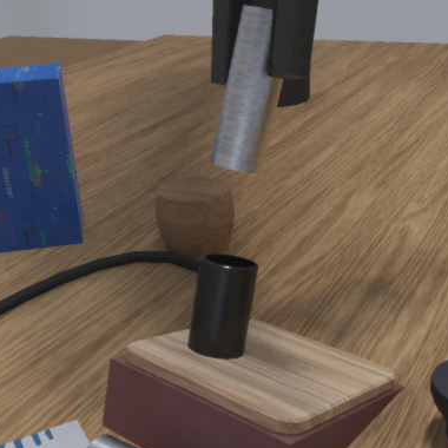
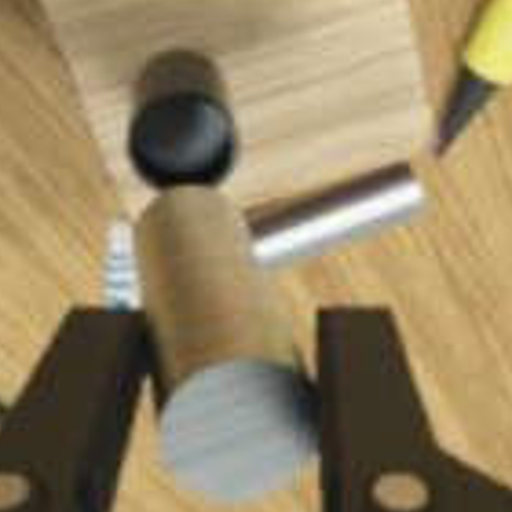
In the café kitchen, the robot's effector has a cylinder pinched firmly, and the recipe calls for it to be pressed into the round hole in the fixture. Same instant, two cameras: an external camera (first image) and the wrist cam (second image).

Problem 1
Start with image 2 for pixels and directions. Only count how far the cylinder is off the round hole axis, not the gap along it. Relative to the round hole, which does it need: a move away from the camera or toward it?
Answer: toward

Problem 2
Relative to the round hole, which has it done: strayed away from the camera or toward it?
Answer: away

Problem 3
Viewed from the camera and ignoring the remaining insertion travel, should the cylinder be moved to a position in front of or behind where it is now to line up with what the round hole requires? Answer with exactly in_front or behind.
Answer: in_front

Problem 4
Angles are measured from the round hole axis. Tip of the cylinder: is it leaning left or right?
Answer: Left.
